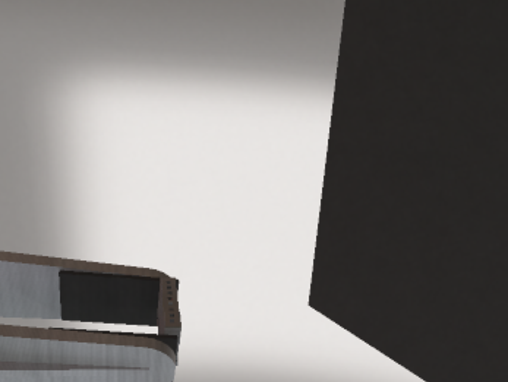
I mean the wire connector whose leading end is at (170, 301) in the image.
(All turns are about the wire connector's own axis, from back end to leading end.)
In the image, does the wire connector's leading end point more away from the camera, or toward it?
toward
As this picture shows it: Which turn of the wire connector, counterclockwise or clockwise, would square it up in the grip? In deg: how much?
5° clockwise
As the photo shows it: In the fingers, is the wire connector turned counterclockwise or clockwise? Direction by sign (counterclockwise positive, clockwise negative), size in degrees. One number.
5
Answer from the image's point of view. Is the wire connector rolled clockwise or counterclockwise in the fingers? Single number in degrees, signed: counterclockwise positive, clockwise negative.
5
